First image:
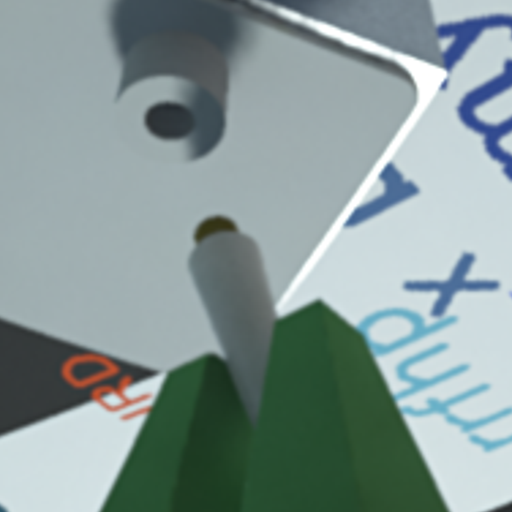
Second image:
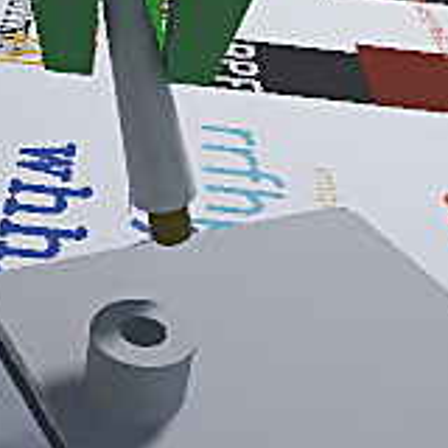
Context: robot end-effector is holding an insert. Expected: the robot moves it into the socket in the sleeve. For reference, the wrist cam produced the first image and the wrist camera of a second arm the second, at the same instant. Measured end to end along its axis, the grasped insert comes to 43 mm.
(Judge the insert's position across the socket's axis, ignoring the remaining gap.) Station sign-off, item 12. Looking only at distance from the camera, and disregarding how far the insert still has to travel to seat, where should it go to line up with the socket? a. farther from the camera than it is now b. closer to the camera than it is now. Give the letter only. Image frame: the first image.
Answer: b

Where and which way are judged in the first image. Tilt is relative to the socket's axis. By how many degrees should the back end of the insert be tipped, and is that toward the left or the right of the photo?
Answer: 12°, toward the left.

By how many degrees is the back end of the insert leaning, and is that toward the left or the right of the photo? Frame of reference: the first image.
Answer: 12°, toward the right.

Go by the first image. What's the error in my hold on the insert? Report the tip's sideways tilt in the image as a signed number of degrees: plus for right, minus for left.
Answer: -12°

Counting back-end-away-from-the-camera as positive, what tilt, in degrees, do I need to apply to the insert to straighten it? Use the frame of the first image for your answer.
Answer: 13 degrees

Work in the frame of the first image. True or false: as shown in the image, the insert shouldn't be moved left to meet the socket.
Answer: False

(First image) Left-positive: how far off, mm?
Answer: -8.0 mm
